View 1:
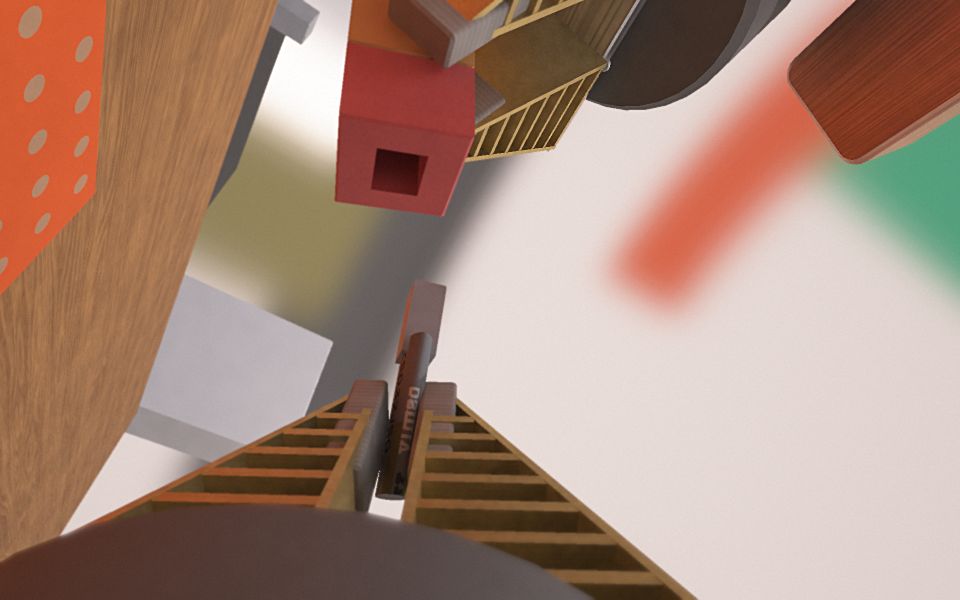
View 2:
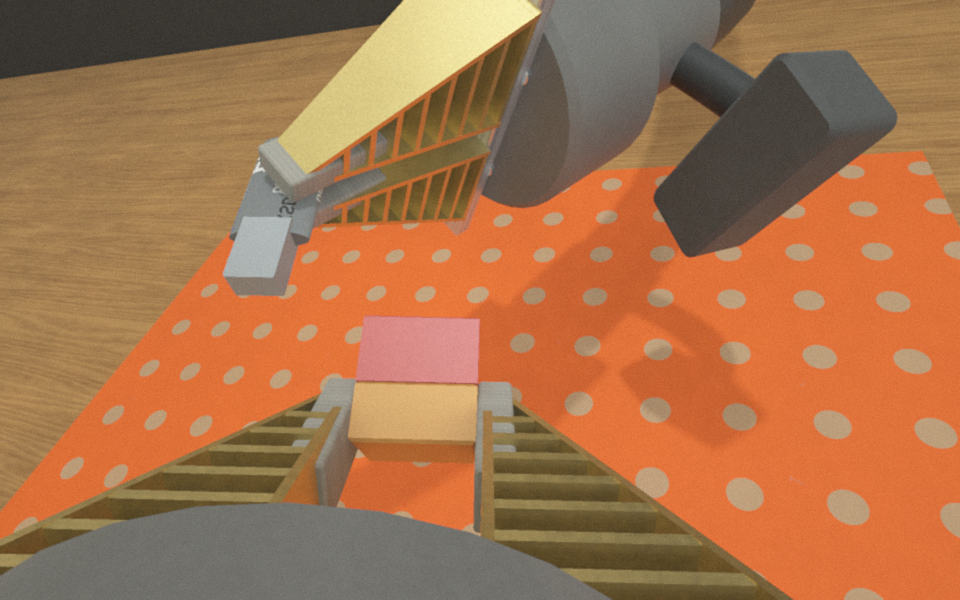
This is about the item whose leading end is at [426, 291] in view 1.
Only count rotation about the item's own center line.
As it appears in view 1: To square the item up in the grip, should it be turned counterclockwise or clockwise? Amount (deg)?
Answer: Counterclockwise, 14°

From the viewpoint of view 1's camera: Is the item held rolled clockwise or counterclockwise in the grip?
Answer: Clockwise

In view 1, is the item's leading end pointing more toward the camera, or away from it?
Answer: Away
